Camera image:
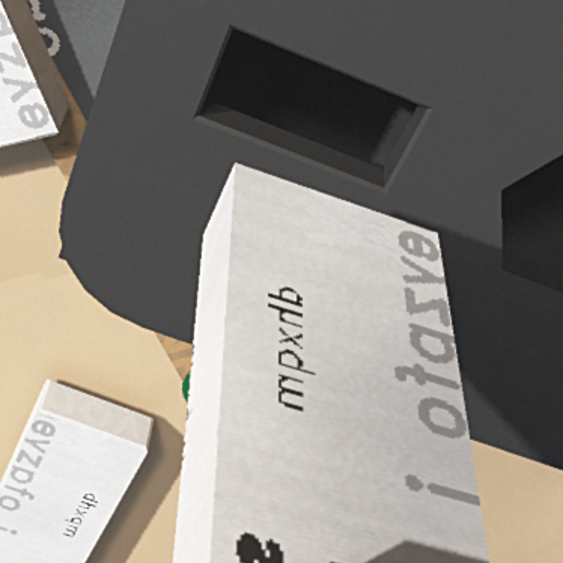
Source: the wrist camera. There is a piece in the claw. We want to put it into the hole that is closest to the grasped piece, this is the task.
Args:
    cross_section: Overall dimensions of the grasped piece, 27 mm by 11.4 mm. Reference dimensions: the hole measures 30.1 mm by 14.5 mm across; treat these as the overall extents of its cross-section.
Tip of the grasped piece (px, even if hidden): [320, 230]
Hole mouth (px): [312, 113]
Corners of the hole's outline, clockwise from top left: [232, 29], [428, 110], [384, 190], [198, 117]
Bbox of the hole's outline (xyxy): [198, 29, 428, 190]
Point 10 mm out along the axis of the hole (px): [310, 148]
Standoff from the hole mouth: 2.87 cm
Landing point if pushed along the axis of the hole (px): [325, 120]
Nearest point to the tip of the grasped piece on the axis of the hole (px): [305, 223]
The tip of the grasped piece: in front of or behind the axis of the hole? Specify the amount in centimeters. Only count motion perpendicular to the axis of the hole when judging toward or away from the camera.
Behind, 0.09 cm
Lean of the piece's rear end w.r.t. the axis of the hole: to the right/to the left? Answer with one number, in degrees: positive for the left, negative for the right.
-3
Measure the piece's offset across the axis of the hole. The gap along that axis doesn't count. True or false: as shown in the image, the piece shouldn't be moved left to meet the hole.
False
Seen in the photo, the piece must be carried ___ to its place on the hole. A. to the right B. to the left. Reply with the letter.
B
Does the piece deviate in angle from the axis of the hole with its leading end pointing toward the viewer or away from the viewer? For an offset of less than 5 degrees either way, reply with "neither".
neither
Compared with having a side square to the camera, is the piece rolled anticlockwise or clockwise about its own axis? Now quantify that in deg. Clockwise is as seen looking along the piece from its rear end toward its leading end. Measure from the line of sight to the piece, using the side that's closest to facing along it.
Clockwise, 25 degrees
